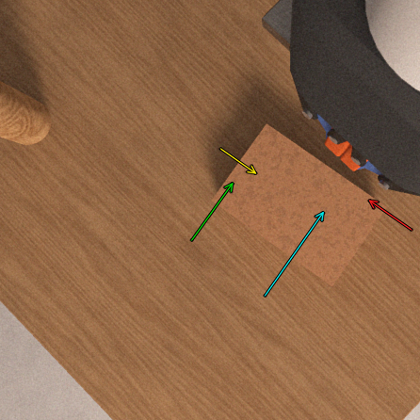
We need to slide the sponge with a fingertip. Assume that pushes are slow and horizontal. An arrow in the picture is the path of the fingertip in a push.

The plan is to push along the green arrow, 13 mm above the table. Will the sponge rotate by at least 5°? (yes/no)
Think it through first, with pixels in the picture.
The push goes from [191, 240] to [232, 183].
In the picture, it goes mostly up.
The center of mass is at [298, 205].
The push's line passes left of the center of mass.
Pushing up, left of the center of mass, turns it clockwise.
Answer: yes
